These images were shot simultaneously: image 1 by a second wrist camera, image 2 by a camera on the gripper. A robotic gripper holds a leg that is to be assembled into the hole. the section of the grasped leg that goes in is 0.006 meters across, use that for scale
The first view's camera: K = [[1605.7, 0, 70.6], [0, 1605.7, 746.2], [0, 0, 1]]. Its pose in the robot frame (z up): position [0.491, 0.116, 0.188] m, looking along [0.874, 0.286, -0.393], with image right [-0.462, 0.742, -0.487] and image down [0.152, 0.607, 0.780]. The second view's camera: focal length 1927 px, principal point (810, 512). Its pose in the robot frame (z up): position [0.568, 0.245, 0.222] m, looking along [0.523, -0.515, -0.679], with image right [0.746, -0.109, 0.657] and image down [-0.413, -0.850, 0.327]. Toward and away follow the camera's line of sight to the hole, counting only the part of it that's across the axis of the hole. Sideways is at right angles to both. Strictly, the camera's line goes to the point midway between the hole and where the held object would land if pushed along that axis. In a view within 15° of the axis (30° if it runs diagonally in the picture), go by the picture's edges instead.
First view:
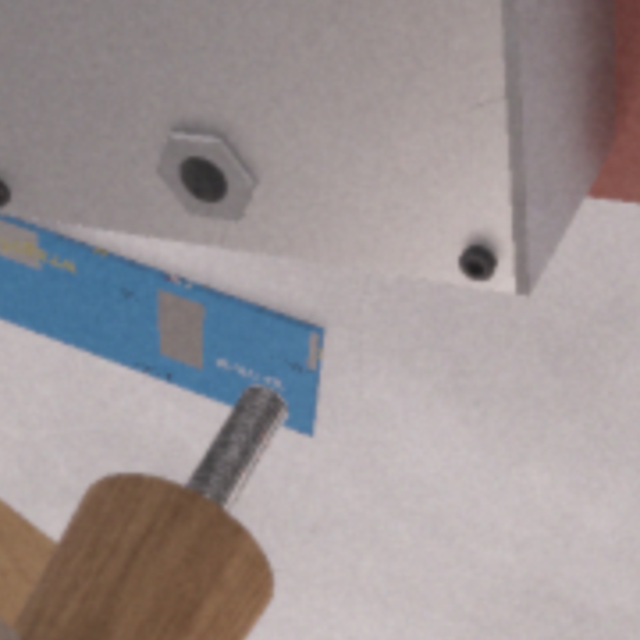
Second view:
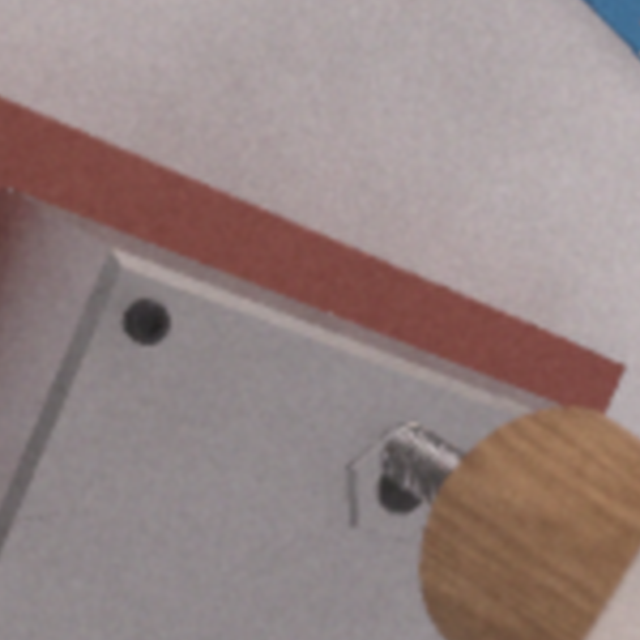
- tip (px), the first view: (265, 402)
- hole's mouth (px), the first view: (203, 179)
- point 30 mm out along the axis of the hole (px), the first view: (87, 343)
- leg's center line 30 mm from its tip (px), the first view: (149, 594)
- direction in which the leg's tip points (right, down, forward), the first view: [0.47, -0.78, 0.42]
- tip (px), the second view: (407, 453)
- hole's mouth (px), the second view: (404, 485)
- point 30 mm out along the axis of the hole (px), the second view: (557, 580)
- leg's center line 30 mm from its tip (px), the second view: (584, 566)
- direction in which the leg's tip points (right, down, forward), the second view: [-0.64, -0.33, 0.70]
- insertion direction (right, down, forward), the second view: [-0.66, -0.33, 0.68]
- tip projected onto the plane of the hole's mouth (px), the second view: (271, 372)
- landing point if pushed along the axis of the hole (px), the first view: (363, 247)
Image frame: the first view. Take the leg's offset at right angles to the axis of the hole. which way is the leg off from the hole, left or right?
right
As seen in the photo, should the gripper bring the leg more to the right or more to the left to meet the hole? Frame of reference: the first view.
It should bring it more to the left.
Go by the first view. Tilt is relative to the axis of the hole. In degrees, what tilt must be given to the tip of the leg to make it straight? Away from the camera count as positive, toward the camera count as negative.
-2°
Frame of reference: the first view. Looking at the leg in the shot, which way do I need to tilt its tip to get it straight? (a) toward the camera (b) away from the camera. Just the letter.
a
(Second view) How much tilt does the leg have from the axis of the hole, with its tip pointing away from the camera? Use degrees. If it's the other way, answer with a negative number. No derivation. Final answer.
1
